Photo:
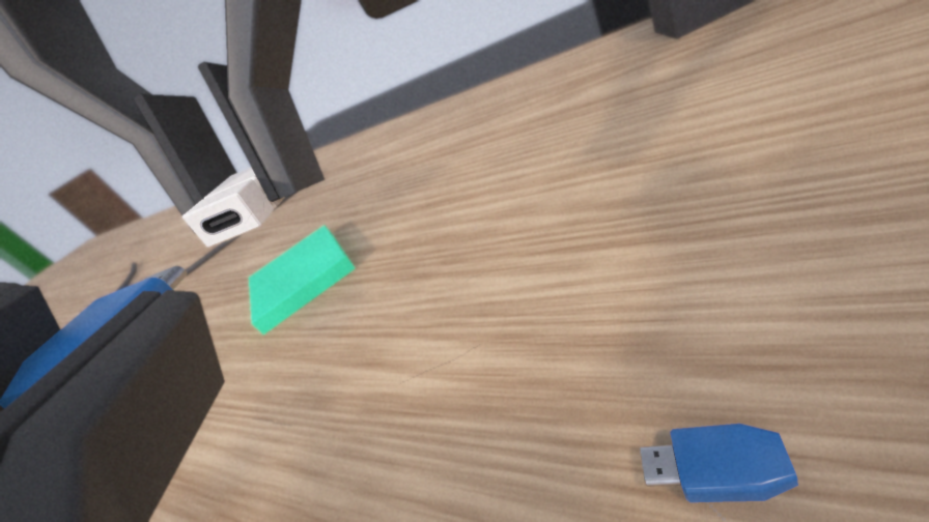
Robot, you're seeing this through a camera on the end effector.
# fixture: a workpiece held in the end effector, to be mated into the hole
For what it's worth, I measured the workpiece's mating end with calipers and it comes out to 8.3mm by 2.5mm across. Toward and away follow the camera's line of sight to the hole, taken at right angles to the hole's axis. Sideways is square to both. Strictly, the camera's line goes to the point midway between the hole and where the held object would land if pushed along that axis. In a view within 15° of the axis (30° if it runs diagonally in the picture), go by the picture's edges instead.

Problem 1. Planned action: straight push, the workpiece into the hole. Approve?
Yes. It's lined up and straight, so slide it straight in.
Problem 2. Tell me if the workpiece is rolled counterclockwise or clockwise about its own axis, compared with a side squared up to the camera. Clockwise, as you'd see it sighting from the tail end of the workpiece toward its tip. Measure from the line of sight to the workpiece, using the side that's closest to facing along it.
Clockwise
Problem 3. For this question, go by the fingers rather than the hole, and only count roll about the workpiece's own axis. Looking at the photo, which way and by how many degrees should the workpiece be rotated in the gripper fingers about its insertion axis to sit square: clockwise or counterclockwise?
clockwise, 25°
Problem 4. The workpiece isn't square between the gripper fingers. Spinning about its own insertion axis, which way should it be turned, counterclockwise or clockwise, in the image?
clockwise
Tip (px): (166, 276)
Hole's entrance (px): (221, 221)
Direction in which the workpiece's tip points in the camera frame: [-0.02, -0.54, 0.84]
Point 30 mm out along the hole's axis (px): (129, 313)
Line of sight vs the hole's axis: 38°
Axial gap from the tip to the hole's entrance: 20.2 mm
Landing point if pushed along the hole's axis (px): (221, 221)
